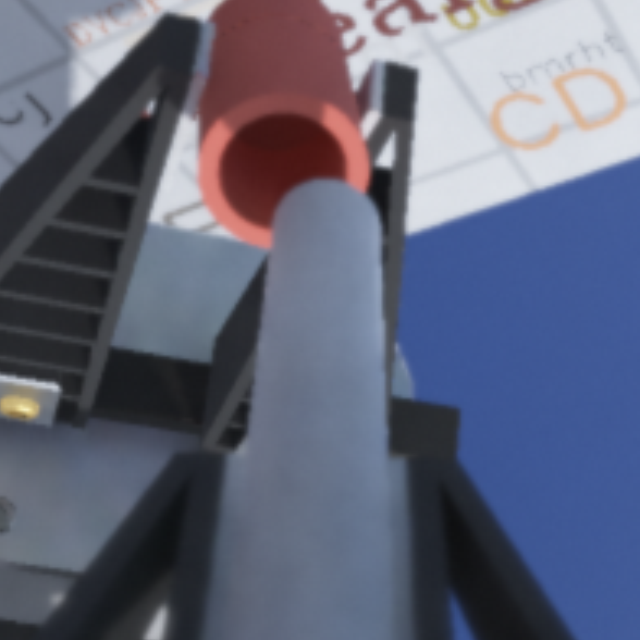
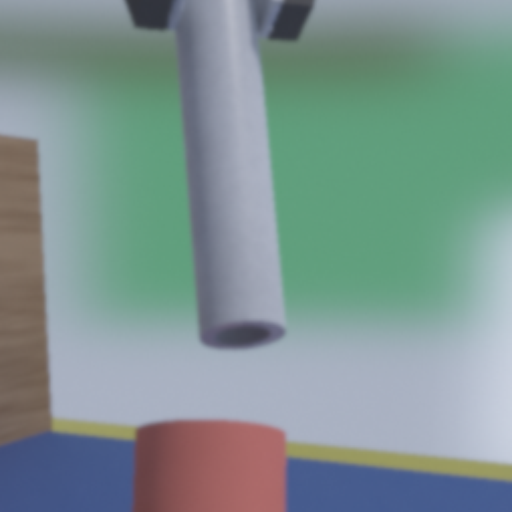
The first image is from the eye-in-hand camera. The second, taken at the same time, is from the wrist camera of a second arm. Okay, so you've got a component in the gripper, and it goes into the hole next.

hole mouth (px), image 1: (283, 173)
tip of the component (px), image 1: (326, 229)
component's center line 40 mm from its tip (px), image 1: (312, 561)
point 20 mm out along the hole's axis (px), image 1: (296, 310)
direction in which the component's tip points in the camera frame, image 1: [0.02, -0.53, 0.85]
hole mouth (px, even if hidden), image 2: (210, 433)
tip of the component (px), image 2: (242, 335)
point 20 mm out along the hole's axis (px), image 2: (216, 214)
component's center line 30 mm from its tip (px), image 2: (216, 33)
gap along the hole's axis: 9 mm
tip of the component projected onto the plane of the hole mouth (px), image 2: (240, 435)
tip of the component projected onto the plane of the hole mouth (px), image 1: (318, 172)
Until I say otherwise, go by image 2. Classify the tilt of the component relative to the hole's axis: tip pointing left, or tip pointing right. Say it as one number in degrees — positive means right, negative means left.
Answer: 6
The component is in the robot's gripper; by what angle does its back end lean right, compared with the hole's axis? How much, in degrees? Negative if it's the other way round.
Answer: -6
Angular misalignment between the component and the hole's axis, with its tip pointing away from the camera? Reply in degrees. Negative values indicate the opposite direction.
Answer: -3
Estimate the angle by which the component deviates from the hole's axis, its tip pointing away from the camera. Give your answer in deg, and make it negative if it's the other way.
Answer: -3
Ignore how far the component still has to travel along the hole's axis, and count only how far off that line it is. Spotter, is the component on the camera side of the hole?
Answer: No
